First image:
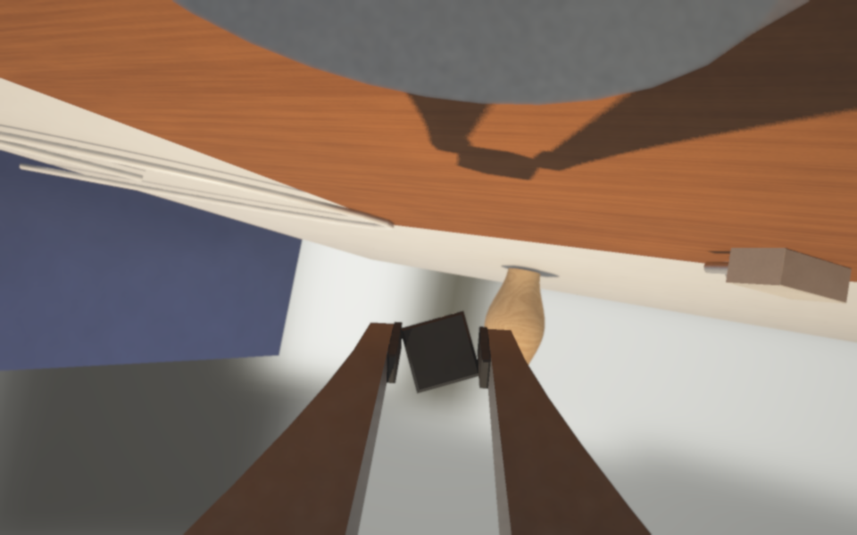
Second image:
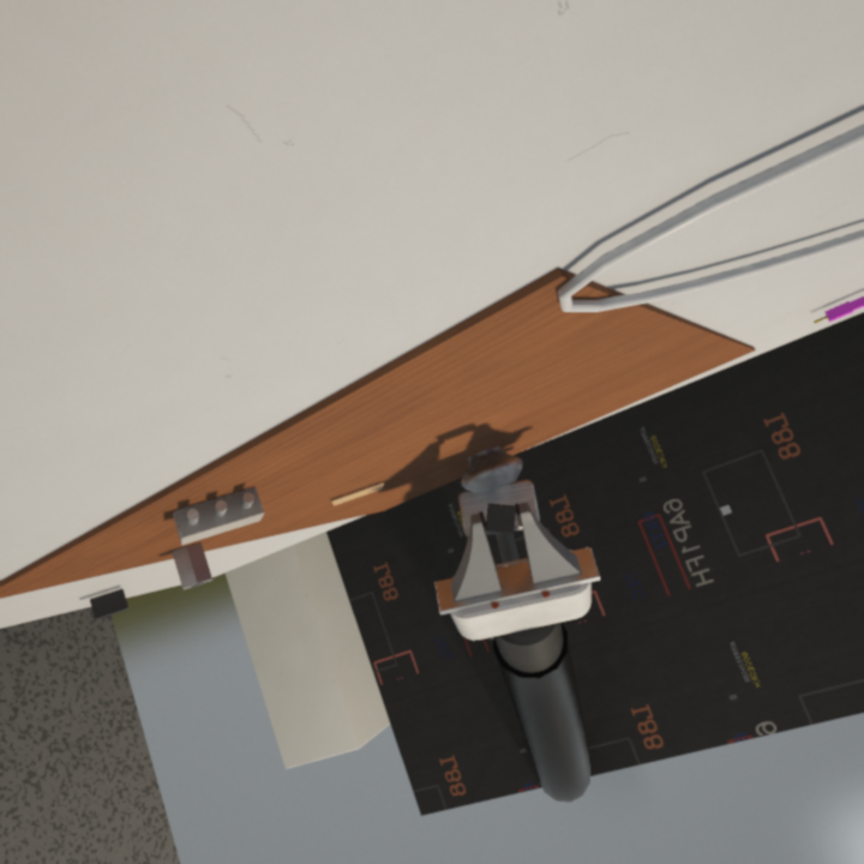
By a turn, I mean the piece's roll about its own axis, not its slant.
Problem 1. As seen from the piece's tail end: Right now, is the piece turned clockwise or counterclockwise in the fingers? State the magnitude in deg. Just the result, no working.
19° counterclockwise
